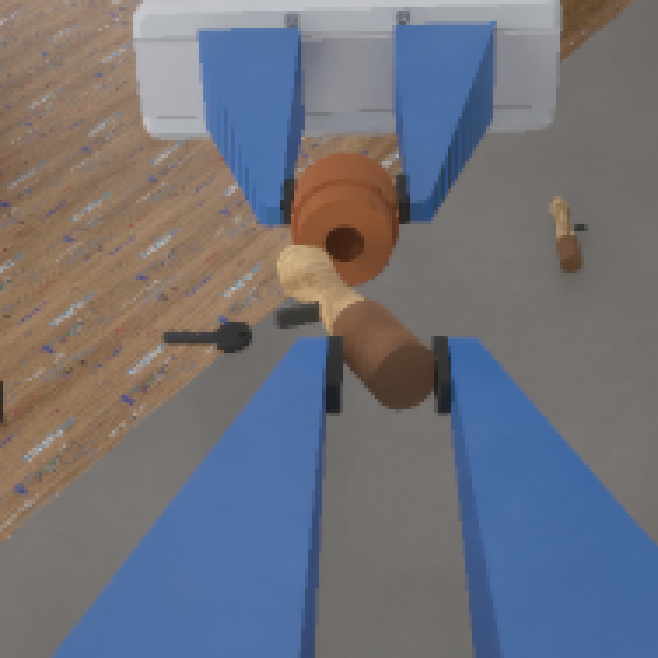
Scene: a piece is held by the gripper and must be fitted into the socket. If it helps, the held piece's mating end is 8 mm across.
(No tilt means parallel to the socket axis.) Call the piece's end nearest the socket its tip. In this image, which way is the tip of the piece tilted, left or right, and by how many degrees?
Left, 22 degrees
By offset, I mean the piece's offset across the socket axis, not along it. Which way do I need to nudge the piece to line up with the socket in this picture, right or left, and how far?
Right, 10.2 mm
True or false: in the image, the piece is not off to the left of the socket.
False
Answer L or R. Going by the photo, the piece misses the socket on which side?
L
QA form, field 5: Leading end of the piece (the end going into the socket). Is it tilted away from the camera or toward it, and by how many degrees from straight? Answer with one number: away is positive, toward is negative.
5°
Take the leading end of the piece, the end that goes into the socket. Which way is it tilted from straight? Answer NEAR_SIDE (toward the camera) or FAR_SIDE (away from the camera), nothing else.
FAR_SIDE
